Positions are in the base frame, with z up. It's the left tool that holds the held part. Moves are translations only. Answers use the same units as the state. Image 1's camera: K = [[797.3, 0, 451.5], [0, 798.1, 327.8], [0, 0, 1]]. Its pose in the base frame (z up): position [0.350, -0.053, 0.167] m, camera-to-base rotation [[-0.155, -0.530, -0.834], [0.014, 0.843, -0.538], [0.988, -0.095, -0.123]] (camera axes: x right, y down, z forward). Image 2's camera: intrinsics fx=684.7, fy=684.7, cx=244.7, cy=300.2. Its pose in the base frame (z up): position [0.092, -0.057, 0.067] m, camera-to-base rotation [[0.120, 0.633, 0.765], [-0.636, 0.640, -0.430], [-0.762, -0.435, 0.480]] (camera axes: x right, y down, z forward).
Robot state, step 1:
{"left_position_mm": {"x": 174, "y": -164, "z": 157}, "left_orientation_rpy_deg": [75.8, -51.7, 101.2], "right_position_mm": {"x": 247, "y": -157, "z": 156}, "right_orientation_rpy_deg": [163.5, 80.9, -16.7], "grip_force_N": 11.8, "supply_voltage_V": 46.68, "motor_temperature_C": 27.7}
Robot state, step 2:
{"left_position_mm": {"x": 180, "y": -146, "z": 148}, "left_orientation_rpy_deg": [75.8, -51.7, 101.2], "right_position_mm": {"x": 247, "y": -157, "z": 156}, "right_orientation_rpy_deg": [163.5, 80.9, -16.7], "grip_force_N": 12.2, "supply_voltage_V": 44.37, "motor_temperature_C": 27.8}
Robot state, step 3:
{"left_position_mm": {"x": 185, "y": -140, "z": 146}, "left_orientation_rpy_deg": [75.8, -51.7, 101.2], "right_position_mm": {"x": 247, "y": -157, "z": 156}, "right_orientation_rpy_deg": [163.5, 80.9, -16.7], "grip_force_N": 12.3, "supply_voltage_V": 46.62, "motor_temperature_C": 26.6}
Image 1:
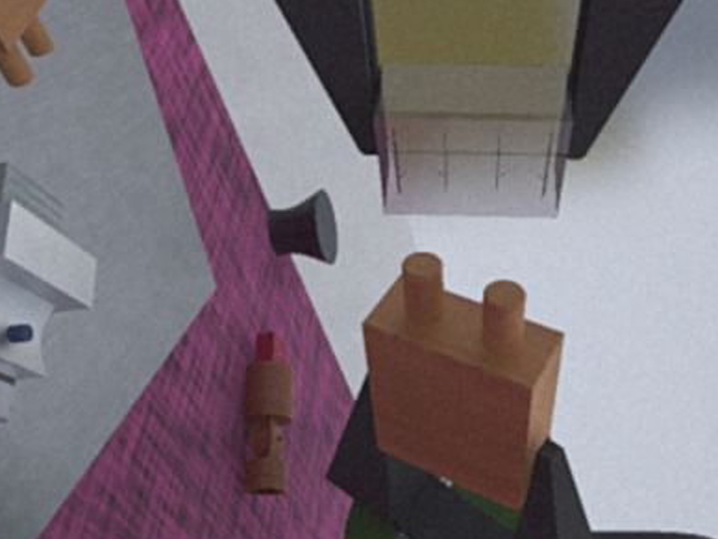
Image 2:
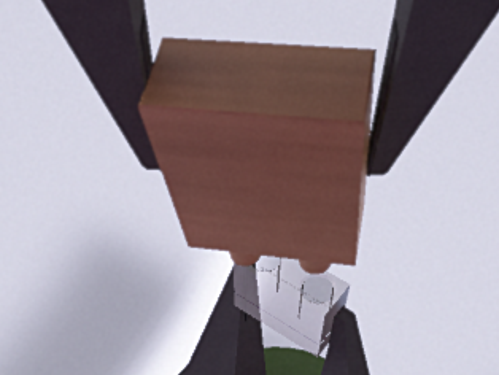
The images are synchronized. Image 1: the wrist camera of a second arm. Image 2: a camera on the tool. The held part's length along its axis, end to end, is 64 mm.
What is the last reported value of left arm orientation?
[75.8, -51.7, 101.2]

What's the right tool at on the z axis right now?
156 mm

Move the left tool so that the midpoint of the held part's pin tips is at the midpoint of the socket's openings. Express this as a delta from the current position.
{"x": 16, "y": -8, "z": 4}
